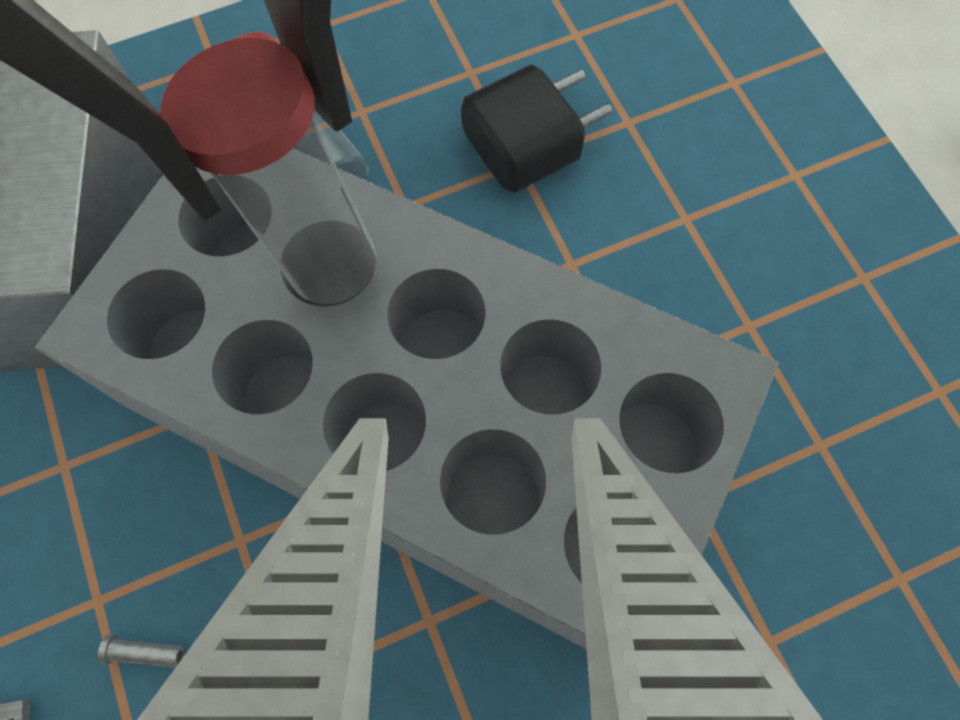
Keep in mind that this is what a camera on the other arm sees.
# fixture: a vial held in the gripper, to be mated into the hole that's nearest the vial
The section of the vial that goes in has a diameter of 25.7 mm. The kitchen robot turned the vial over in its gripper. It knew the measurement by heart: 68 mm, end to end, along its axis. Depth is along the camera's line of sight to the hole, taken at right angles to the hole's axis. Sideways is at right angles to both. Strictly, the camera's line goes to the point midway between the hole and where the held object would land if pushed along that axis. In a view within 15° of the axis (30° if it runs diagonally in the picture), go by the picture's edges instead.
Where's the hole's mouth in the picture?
(328, 262)
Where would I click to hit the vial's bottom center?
(333, 265)
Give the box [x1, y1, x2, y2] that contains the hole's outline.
[280, 220, 375, 306]
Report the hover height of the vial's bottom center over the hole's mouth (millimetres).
8.0 mm
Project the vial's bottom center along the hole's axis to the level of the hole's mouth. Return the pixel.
(338, 278)
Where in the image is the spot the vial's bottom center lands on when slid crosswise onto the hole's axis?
(322, 249)
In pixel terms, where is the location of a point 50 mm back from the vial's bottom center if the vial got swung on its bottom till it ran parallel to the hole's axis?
(291, 164)
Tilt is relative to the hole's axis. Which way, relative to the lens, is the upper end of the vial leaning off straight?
Away from the lens
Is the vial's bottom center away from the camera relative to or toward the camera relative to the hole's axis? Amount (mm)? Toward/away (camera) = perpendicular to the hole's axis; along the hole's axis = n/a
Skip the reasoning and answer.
Toward, 6.1 mm
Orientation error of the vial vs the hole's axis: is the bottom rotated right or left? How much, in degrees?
Right, 5 degrees
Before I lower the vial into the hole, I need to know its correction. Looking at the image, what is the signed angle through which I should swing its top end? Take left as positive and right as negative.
-5°
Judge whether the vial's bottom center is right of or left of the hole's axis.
Right
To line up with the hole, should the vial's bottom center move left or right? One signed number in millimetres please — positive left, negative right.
1.2
